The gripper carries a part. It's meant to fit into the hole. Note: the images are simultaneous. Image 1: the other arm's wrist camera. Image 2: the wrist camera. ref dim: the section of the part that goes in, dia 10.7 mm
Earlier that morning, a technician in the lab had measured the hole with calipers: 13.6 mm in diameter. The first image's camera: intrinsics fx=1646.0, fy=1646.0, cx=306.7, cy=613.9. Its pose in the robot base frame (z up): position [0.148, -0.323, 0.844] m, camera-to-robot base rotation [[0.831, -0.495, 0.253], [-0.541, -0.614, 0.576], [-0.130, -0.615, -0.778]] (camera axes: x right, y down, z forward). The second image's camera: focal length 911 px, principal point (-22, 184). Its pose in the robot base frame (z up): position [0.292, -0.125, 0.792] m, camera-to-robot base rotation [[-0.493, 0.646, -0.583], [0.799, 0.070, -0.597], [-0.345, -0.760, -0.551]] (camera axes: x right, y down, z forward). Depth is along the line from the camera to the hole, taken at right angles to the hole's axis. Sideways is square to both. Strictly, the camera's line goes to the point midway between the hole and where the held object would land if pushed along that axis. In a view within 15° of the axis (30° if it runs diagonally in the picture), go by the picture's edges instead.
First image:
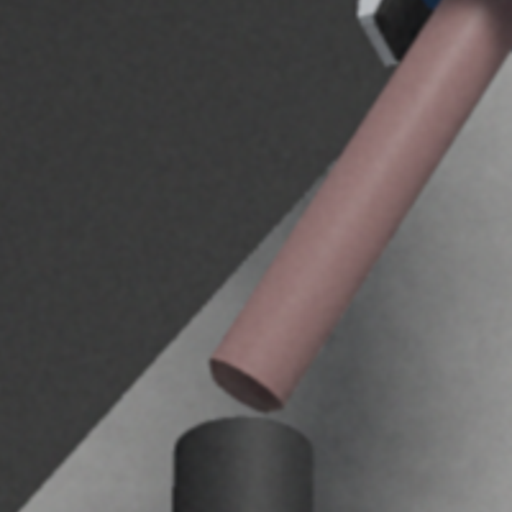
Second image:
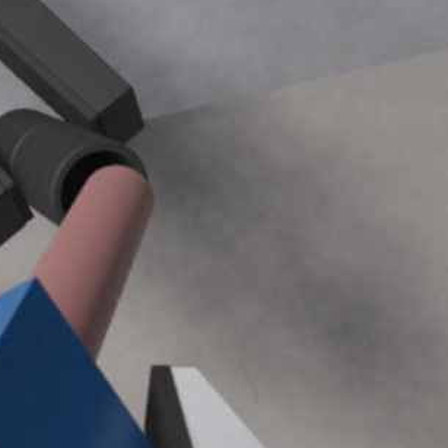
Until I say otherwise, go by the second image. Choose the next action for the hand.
Swing the part's back end 23 deg toward the top of the picture and 26 deg further from the camera, pivoting on its tip. Then guide it straight in.
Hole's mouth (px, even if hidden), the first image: (243, 449)
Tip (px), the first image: (240, 393)
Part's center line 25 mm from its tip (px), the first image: (349, 224)
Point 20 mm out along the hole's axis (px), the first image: (246, 304)
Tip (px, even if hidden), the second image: (119, 196)
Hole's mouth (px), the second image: (101, 192)
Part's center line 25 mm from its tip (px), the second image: (85, 266)
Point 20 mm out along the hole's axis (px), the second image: (158, 224)
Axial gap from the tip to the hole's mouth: 7.0 mm
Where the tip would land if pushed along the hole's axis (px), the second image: (101, 187)
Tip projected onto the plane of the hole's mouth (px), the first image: (239, 446)
